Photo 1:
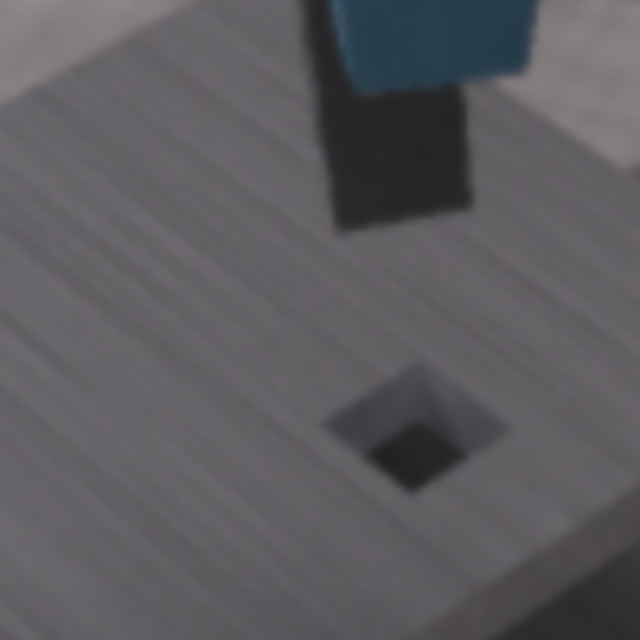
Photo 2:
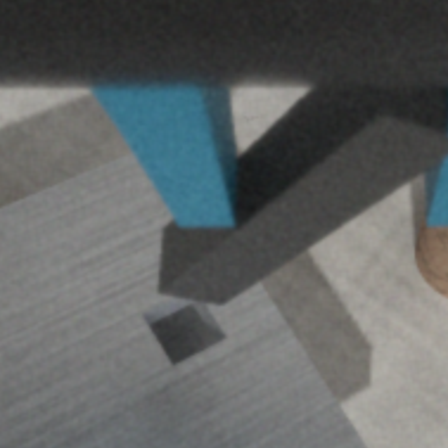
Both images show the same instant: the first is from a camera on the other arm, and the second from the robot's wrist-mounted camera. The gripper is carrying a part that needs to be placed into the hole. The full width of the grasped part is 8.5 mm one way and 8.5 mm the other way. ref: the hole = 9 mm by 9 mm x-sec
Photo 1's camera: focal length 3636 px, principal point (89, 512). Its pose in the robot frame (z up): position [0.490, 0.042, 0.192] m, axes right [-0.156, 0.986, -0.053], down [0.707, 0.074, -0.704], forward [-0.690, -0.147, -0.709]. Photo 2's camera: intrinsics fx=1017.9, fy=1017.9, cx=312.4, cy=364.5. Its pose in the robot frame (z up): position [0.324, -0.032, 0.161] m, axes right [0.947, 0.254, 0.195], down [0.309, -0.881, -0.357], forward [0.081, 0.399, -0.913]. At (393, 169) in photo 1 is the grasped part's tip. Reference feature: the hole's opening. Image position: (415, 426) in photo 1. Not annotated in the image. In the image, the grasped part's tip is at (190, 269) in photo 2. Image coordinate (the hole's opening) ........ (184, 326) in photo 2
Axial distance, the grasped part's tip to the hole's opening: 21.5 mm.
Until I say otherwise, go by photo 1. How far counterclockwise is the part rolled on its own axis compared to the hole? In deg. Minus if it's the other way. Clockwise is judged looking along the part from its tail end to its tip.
-32

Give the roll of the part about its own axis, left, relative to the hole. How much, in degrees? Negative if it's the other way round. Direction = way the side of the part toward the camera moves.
+32
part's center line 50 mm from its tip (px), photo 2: (415, 90)
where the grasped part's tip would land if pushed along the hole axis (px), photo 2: (177, 335)

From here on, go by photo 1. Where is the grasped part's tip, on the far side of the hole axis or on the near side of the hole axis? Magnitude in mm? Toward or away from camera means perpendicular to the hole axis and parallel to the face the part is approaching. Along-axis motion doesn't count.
far side, 1 mm
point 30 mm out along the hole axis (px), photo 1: (421, 67)
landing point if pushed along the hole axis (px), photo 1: (390, 420)
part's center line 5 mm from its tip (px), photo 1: (388, 125)
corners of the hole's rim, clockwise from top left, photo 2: (141, 314), (195, 288), (227, 338), (173, 365)
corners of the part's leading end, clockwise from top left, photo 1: (325, 132), (440, 109), (462, 207), (345, 229)

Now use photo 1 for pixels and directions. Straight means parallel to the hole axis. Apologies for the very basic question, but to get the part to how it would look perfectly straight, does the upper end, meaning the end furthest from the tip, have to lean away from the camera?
Yes

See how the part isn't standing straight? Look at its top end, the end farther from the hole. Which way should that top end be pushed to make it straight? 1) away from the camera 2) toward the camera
1

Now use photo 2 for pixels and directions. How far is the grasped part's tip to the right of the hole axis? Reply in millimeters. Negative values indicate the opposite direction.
-1

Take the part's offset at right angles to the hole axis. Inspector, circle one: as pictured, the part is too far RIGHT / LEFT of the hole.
Left
